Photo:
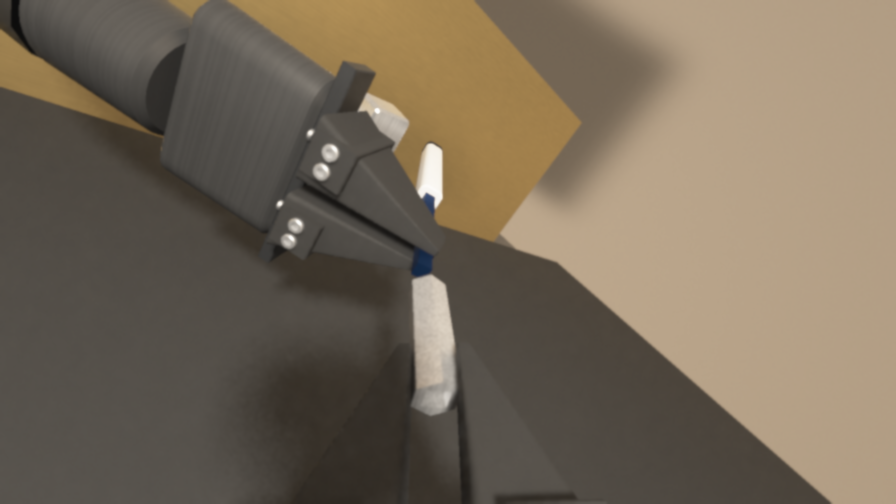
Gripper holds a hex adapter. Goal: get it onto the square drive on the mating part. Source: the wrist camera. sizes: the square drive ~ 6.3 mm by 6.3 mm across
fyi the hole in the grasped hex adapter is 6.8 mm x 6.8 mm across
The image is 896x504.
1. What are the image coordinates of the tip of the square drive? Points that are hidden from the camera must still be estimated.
[421, 271]
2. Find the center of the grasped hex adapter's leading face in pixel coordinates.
[426, 289]
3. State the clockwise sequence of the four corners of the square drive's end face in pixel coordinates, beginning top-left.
[418, 262], [432, 269], [424, 281], [410, 274]
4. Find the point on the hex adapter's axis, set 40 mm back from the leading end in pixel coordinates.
[434, 380]
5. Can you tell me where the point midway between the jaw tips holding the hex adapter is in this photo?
[434, 358]
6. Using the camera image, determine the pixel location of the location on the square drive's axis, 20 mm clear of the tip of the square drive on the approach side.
[418, 304]
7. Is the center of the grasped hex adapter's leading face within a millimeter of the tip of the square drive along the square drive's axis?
No
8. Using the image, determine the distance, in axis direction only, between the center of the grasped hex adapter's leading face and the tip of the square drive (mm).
10.5 mm
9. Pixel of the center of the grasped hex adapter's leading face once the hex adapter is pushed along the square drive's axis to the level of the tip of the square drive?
[427, 273]
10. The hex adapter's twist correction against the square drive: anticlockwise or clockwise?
The twist correction is clockwise.
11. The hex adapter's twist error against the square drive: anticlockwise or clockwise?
The twist error is anticlockwise.
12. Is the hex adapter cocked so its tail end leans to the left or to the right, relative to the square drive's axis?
Right
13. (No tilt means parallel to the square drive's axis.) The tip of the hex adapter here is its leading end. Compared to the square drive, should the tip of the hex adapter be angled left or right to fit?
Right.
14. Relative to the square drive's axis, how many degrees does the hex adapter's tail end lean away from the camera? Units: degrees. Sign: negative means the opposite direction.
1
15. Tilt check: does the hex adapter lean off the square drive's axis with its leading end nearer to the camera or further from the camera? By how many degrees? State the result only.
Nearer, 1 deg
